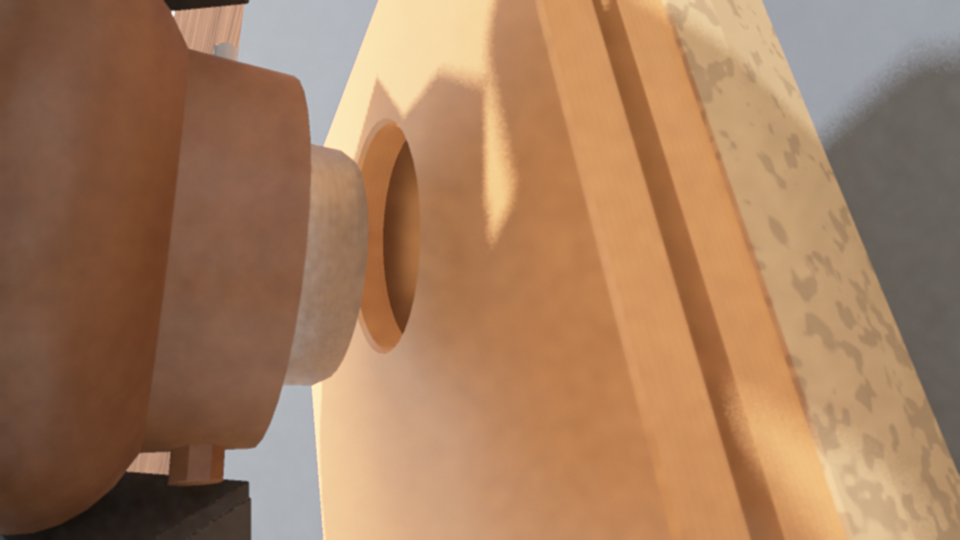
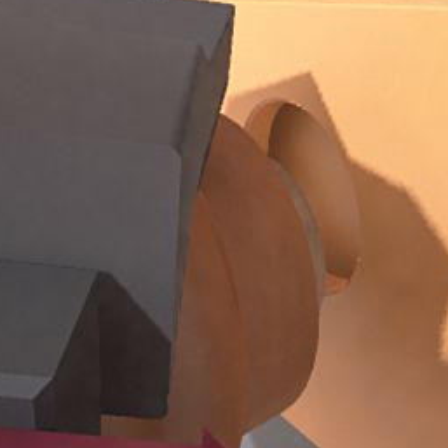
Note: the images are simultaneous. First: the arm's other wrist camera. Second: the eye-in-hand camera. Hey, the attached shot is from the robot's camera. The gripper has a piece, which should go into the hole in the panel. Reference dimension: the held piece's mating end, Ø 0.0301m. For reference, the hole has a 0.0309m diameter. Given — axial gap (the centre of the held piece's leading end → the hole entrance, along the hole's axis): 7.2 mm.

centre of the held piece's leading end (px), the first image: x=330, y=267
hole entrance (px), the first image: x=378, y=237
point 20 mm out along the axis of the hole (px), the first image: x=222, y=233
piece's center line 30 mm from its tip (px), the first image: x=48, y=237
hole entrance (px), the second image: x=293, y=197
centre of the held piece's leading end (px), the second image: x=262, y=243
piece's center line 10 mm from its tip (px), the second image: x=205, y=263
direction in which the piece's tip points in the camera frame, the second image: [0.72, -0.13, 0.68]
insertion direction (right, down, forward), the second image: [0.77, -0.20, 0.61]
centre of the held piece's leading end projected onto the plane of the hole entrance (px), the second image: x=300, y=227
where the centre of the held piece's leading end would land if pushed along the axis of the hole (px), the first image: x=384, y=267
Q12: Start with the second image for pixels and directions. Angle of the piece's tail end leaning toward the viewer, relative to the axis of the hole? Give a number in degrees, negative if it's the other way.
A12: 6
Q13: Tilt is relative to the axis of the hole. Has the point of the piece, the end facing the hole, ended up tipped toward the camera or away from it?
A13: Away from it
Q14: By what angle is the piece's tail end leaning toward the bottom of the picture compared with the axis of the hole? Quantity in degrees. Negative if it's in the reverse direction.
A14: -2
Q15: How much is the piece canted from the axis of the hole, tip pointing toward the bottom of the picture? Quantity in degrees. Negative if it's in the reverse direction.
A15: 2
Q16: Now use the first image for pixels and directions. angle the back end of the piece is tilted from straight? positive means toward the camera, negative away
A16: +2°
